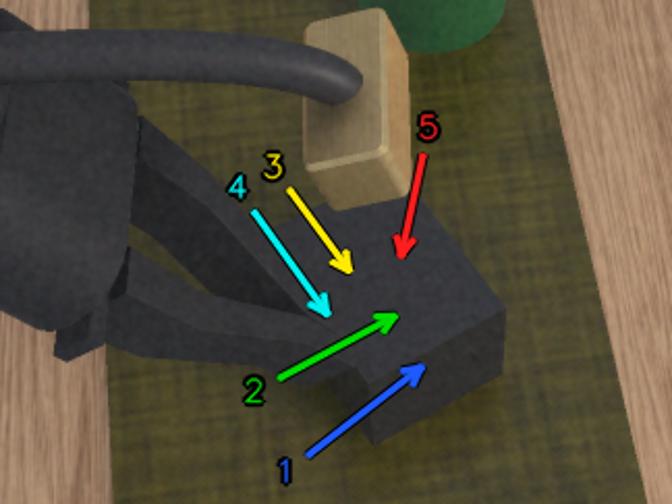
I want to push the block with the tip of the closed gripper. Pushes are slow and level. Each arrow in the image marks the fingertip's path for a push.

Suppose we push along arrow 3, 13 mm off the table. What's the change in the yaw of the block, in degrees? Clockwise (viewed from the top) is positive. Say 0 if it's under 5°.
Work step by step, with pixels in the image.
The push goes from [290, 190] to [349, 270].
In the image, it goes mostly down.
The center of mass is at [384, 305]. Projected to the push's height, it's at [385, 321].
The push's line passes through the center of mass.
Pushing down, through the center of mass, slides it with almost no turn.
Answer: 0
